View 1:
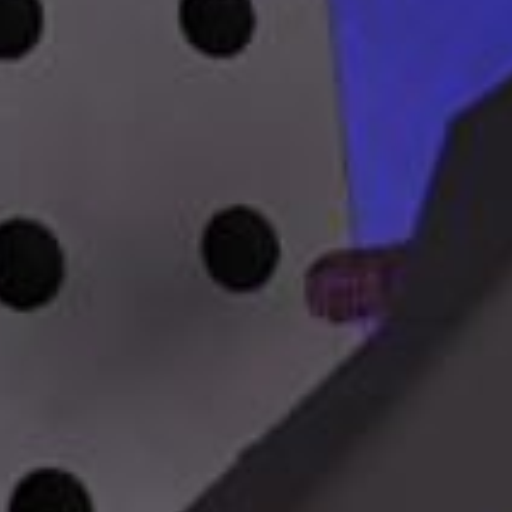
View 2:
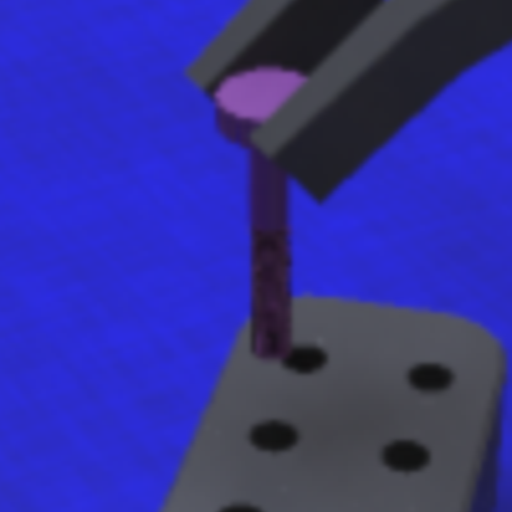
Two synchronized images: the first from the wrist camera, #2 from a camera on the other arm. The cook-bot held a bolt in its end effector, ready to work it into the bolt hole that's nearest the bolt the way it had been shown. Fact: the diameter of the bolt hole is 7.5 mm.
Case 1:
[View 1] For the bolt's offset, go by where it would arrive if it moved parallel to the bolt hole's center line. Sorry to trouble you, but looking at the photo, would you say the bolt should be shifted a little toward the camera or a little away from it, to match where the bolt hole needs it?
toward

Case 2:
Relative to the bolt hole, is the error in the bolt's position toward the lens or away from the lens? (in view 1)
Away from the lens
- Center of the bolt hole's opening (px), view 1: [240, 249]
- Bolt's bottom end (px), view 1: [333, 289]
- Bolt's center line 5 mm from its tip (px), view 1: [366, 285]
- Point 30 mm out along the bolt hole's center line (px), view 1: [429, 219]
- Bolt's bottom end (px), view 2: [271, 350]
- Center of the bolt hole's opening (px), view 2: [273, 436]
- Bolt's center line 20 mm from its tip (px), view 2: [270, 237]
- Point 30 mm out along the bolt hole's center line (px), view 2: [274, 268]
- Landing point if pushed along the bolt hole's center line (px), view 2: [271, 418]
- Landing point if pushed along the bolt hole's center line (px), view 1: [261, 297]

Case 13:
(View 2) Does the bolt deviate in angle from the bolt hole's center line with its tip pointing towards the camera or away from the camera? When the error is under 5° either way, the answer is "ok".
ok

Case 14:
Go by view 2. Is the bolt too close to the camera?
No.
